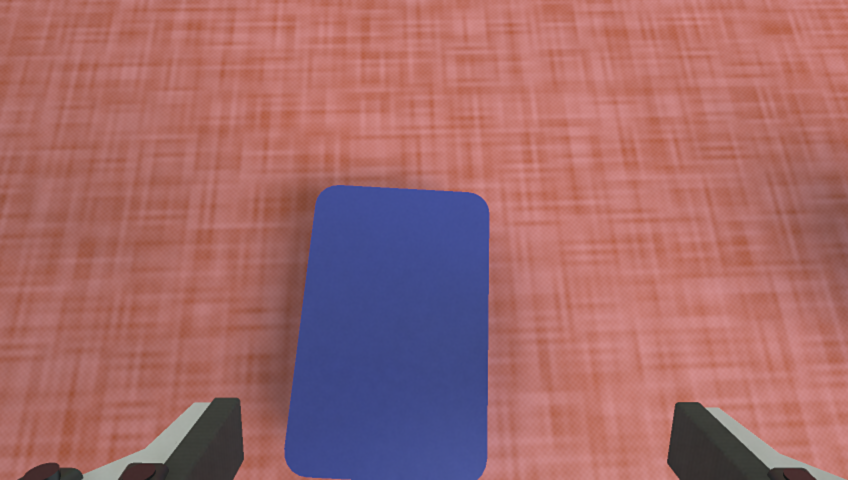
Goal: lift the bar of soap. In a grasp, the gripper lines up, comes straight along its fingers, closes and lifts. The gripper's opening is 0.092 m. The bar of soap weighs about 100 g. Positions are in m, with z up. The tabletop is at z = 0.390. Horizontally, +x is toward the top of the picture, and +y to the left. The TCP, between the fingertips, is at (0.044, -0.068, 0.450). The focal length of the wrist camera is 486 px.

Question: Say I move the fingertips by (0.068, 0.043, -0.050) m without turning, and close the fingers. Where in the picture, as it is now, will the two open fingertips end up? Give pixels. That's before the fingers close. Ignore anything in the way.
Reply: (190, 214) and (450, 218)

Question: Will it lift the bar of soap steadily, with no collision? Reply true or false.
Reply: false

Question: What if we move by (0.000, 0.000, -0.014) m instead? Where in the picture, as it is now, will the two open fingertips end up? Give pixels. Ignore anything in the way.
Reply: (262, 425) and (641, 428)

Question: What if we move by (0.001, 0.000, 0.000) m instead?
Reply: (243, 421) and (668, 425)
